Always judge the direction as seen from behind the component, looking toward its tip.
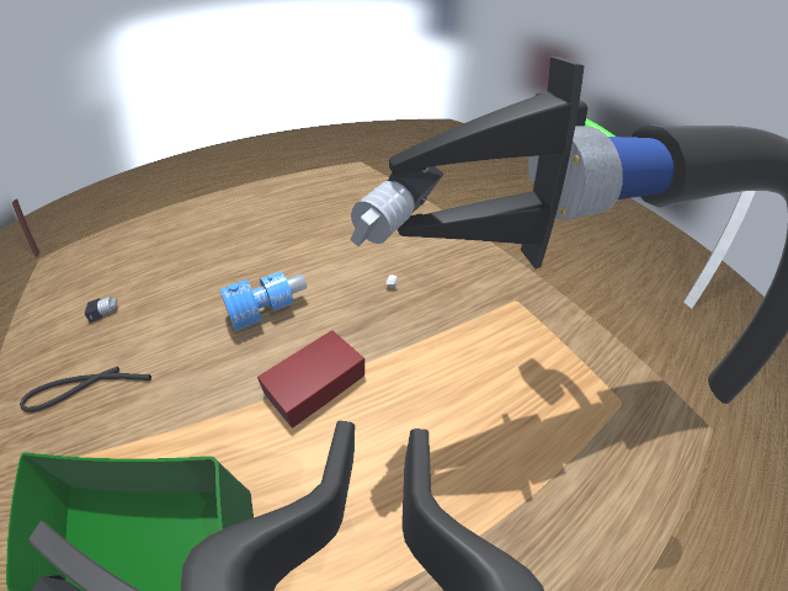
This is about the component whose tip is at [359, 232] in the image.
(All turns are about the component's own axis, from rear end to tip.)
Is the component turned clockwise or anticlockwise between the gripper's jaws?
anticlockwise
